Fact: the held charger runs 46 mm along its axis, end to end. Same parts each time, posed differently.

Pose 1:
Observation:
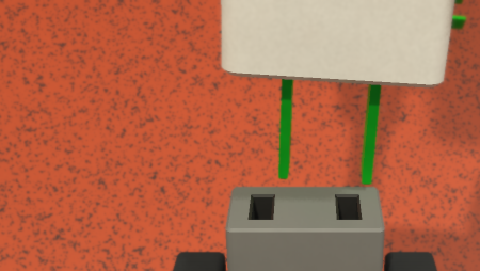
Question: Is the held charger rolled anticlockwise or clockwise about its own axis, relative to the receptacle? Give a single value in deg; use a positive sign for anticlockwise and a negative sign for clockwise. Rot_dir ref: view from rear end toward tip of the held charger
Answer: -2

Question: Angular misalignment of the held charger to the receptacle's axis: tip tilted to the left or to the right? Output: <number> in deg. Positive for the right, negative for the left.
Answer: -3

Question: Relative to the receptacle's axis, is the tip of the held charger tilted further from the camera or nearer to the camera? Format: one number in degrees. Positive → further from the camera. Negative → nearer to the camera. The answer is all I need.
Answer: 2

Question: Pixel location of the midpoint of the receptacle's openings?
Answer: (305, 206)

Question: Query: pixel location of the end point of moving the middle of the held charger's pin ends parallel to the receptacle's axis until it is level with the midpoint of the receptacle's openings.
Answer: (324, 181)

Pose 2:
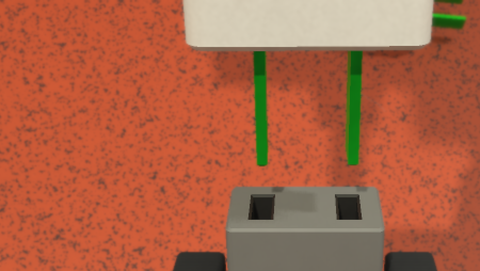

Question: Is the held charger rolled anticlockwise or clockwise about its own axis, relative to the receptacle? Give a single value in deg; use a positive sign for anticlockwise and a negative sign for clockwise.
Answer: 1

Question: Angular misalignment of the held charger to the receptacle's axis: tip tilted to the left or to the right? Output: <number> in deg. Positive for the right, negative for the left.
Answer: 0

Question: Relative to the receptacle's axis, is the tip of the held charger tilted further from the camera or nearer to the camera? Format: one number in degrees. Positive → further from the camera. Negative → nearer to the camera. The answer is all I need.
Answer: 0

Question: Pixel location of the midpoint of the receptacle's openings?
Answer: (305, 206)

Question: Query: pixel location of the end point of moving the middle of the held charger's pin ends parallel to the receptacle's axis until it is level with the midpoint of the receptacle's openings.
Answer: (307, 207)

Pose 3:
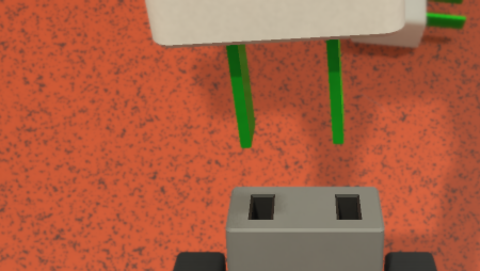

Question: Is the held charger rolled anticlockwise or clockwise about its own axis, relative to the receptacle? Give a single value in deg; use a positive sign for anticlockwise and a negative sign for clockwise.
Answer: -3

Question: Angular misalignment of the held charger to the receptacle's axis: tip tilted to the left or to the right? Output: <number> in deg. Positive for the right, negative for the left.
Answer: 5

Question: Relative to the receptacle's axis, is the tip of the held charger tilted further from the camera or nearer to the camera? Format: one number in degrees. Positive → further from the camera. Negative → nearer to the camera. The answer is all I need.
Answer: 9

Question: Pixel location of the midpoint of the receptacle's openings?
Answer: (305, 206)

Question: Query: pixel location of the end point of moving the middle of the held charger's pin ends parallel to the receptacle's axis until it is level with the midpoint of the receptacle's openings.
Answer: (294, 208)

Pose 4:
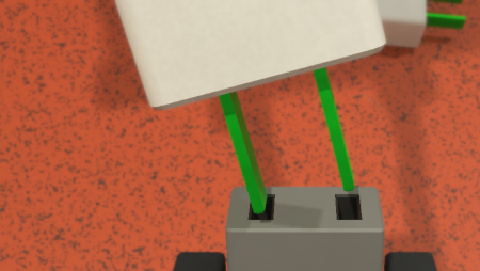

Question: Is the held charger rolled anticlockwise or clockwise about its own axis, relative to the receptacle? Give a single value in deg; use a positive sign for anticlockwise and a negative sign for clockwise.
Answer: 0

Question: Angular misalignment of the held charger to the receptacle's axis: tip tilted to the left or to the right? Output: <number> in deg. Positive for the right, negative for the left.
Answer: 15

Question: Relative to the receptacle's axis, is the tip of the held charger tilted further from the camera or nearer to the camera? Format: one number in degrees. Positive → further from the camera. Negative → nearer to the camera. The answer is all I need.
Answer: -8

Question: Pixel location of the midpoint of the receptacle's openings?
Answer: (305, 206)

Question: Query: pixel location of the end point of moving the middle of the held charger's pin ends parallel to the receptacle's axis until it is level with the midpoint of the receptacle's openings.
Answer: (305, 222)
